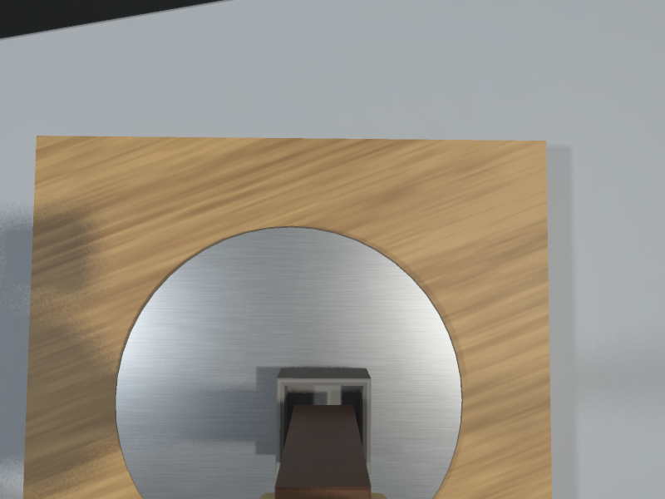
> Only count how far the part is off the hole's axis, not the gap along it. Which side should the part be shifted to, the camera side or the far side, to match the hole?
The camera side, 2.1 mm.
